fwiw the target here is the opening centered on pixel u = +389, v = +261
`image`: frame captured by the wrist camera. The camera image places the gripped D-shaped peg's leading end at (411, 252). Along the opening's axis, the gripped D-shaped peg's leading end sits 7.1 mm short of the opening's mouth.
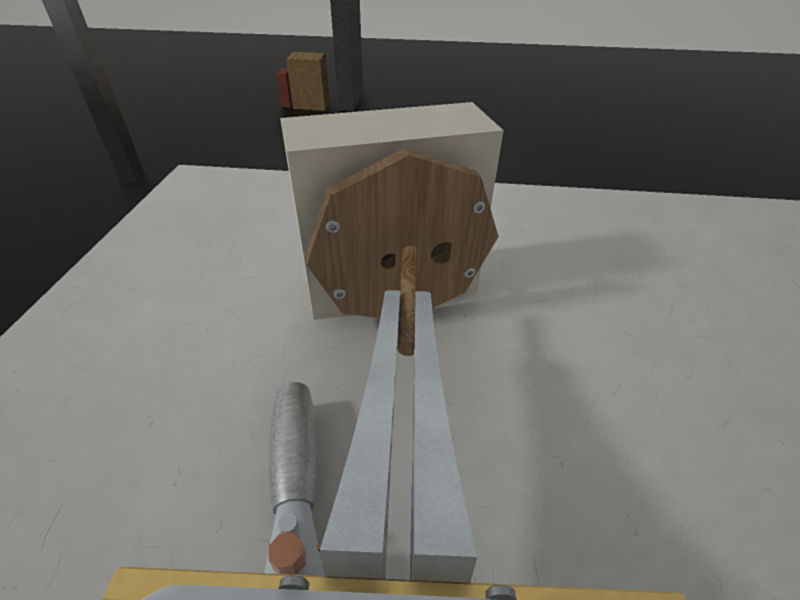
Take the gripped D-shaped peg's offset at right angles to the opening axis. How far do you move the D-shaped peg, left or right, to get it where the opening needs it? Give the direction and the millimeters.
9 mm left
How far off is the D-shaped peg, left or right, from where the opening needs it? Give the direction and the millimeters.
9 mm right
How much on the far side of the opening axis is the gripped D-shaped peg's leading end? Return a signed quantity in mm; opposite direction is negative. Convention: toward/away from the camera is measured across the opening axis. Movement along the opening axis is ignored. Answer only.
-5
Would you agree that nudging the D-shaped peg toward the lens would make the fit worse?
Yes
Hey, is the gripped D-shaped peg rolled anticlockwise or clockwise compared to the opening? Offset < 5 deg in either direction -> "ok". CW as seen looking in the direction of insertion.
ok
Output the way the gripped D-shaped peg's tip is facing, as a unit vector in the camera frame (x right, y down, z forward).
[0.04, -0.69, 0.72]
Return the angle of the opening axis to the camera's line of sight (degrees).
39.1
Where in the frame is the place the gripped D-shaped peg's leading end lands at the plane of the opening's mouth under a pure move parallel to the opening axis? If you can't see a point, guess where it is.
(406, 242)
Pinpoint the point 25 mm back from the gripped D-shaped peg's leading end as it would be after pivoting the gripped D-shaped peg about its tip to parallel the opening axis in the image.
(429, 291)
